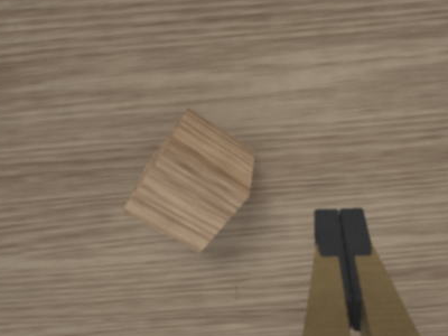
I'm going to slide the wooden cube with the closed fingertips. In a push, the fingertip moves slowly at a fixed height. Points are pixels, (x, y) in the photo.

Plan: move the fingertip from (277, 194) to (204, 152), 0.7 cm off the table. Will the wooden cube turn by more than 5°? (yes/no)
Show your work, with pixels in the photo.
In the photo, it goes mostly left.
The center of mass is at (193, 178). Projected to the push's height, it's at (198, 165).
The push's line passes above the center of mass.
Pushing left, above the center of mass, turns it counterclockwise.
Answer: yes
